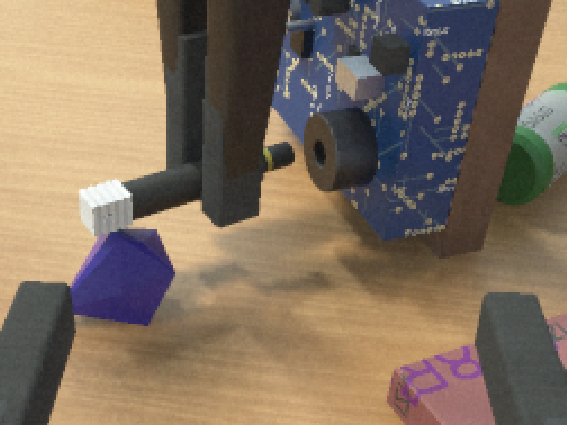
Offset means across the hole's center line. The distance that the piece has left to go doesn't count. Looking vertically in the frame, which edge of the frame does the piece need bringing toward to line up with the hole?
The bottom edge
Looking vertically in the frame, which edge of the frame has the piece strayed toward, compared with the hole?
The top edge
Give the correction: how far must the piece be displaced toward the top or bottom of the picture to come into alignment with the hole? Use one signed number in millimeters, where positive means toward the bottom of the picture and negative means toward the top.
+1 mm
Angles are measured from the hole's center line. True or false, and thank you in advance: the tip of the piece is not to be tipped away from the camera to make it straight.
True
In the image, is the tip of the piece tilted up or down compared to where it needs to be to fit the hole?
up
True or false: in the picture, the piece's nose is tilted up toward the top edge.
True
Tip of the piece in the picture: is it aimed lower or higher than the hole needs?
higher
